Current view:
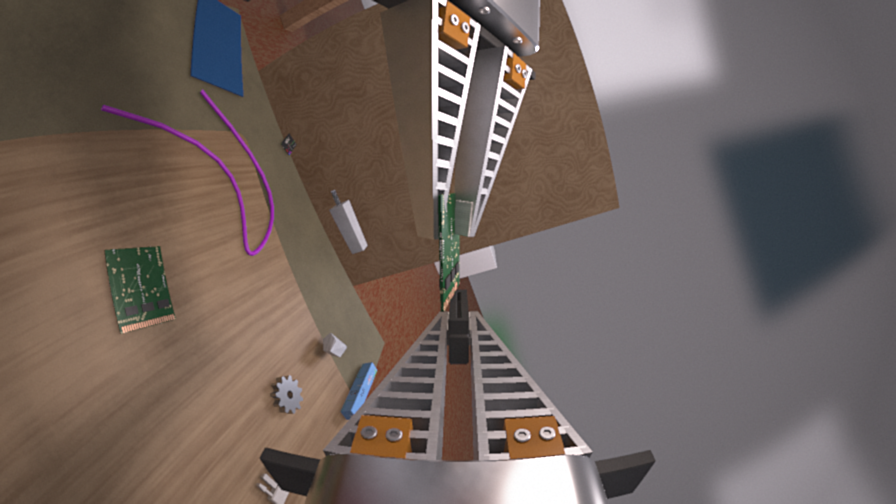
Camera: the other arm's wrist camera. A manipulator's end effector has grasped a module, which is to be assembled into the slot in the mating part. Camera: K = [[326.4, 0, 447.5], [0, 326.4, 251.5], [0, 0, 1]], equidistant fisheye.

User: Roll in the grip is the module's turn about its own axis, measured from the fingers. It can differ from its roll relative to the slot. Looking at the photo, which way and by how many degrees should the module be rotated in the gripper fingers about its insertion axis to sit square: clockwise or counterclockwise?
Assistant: clockwise, 27°
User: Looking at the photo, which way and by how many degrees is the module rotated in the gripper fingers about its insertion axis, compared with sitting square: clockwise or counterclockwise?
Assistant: counterclockwise, 27°
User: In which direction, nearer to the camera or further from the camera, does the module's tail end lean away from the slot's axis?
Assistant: nearer
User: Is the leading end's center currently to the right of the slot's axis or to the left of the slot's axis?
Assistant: left
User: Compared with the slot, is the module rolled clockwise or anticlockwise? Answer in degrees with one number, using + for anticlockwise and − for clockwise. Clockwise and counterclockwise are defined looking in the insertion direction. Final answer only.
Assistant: -9
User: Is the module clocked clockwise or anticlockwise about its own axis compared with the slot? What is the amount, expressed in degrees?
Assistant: clockwise, 9 degrees
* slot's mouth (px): [458, 302]
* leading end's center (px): [451, 295]
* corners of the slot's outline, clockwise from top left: [457, 291], [460, 291], [460, 317], [456, 317]
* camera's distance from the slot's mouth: 18.0 cm
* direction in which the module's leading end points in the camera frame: [0.02, 0.98, 0.20]
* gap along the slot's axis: 4 mm
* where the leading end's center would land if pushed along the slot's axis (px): [451, 302]
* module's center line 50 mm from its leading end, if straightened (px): [450, 203]
